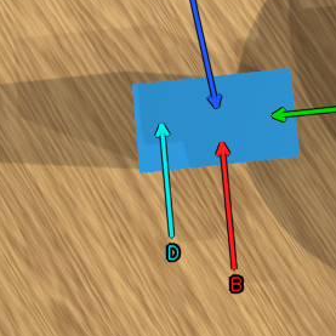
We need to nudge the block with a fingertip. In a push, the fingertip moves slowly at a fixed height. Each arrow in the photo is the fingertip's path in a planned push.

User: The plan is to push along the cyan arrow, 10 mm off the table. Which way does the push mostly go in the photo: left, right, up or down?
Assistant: up

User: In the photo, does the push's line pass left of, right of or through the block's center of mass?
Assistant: Left of it

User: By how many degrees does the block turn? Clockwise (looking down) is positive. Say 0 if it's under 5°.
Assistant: 38
